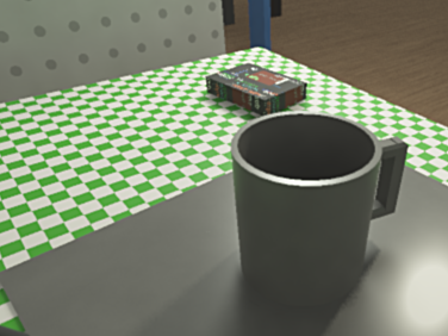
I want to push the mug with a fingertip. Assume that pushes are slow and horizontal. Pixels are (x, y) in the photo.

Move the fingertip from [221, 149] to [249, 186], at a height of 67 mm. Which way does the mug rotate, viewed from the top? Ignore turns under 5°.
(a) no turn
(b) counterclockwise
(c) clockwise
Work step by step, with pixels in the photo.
In the photo, it goes mostly down.
The center of mass is at [312, 213]. Projected to the push's height, it's at [314, 170].
The push's line passes left of the center of mass.
Pushing down, left of the center of mass, turns it counterclockwise.
Answer: b
